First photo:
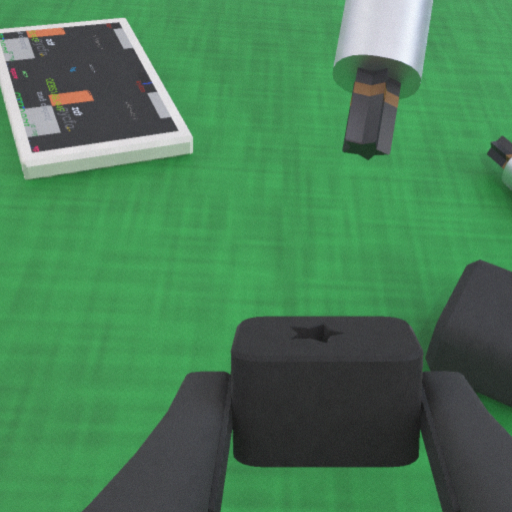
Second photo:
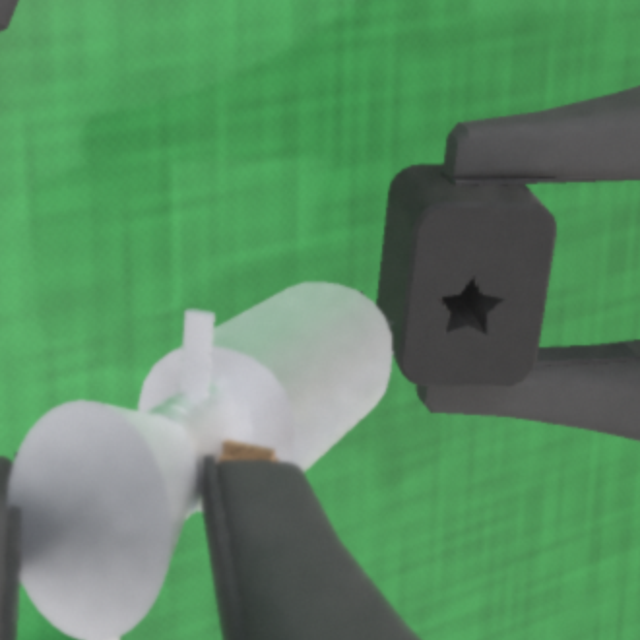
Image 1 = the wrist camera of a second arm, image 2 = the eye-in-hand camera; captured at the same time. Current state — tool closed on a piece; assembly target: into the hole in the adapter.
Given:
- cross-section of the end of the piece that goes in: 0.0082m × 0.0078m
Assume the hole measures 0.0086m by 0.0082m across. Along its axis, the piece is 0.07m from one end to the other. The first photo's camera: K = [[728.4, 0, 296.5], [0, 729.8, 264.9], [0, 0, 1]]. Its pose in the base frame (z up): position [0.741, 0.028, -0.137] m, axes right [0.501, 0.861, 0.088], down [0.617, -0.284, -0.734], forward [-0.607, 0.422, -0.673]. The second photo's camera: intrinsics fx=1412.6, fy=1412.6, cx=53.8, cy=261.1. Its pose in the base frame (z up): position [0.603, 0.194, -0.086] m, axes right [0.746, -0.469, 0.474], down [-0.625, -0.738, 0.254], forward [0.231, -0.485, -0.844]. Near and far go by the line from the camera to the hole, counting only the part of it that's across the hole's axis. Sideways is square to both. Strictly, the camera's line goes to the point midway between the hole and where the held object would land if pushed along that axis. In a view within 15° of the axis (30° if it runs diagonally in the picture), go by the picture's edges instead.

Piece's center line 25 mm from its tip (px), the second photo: (288,377)
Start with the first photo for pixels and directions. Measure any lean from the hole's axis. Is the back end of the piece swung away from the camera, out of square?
Yes
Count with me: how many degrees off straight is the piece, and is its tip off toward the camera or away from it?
28 degrees, toward the camera.
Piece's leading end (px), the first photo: (364,150)
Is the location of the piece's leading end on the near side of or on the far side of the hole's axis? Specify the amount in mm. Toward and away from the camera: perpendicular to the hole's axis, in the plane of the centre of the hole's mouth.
20.5 mm to the far side
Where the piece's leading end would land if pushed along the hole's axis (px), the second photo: (323,247)
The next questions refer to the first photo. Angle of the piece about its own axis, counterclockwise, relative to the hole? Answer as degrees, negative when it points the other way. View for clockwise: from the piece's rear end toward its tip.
0
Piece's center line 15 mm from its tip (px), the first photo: (377,69)
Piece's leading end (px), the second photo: (358,327)
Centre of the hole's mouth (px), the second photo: (469,308)
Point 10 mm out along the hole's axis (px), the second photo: (490,341)
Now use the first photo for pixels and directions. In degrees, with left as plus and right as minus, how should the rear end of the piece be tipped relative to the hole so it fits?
+8°
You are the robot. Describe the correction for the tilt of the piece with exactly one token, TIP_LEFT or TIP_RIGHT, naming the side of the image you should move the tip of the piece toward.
TIP_RIGHT
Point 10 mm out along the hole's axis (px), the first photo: (315,265)
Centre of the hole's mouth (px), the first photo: (315,332)
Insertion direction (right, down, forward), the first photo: [0.00, 0.97, 0.23]
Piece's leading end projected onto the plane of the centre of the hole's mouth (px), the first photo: (361,295)
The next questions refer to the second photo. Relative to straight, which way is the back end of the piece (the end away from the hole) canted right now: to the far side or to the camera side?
Camera side
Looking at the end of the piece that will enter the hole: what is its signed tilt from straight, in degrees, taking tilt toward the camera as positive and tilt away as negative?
-24°
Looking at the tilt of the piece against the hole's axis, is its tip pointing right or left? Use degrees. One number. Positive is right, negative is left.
17
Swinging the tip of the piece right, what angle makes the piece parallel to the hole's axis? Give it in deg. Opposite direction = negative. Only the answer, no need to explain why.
-17
